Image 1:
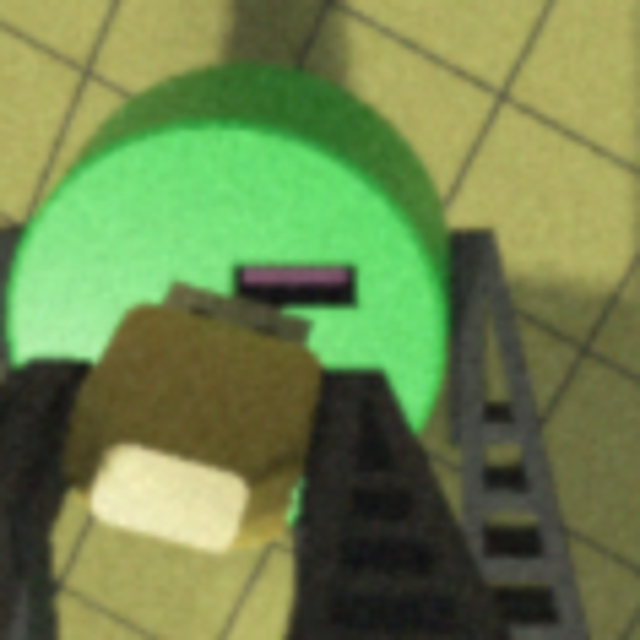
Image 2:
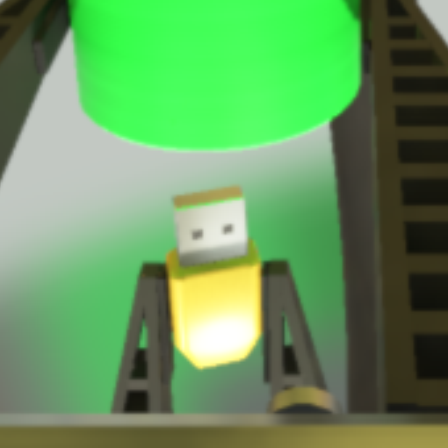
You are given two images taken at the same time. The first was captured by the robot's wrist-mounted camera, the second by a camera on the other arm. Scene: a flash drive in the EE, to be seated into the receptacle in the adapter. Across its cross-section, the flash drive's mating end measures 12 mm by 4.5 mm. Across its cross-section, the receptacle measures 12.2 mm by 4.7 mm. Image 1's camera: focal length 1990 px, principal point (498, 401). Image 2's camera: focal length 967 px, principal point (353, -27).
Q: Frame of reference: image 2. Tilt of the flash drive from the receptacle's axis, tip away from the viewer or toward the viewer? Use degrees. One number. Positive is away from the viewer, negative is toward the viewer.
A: 0
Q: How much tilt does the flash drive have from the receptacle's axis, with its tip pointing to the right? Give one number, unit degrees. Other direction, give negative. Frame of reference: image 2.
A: -1
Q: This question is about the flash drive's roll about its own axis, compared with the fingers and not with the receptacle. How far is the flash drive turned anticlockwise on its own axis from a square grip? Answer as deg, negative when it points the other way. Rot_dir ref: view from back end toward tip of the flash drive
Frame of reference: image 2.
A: -15
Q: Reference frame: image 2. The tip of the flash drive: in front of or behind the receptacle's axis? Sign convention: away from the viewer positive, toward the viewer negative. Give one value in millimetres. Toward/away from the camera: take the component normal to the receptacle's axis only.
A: 6.0
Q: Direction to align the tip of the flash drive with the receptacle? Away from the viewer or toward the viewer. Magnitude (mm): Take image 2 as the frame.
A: Toward, 6.0 mm
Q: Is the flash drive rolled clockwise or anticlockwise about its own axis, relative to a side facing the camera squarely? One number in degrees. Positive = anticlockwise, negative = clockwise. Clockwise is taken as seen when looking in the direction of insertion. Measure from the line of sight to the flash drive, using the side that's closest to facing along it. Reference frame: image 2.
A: -7
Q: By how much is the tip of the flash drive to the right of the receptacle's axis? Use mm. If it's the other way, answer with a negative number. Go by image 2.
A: 3.0
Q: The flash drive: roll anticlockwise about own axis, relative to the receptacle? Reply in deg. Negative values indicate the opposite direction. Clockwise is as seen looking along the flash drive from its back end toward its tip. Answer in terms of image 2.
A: -17
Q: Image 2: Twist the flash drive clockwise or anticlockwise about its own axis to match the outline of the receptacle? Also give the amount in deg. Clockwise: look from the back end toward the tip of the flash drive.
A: Anticlockwise, 17°
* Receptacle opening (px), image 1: (294, 286)
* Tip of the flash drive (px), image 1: (237, 323)
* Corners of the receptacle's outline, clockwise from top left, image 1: (228, 262), (358, 263), (359, 310), (231, 309)
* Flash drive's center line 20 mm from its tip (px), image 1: (199, 419)
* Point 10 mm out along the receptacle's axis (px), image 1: (283, 324)
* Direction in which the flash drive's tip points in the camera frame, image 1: [0.01, -0.38, 0.92]
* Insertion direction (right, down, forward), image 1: [0.00, -0.39, 0.92]
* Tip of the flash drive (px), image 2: (208, 196)
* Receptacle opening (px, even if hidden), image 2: (182, 70)
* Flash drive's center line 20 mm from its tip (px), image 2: (215, 292)
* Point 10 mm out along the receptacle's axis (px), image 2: (186, 127)
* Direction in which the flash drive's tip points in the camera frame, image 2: [-0.01, -0.94, -0.33]
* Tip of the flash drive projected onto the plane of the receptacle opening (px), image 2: (200, 54)
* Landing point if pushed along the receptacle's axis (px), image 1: (272, 221)
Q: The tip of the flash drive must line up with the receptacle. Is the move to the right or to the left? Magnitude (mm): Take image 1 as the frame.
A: Right, 3.8 mm
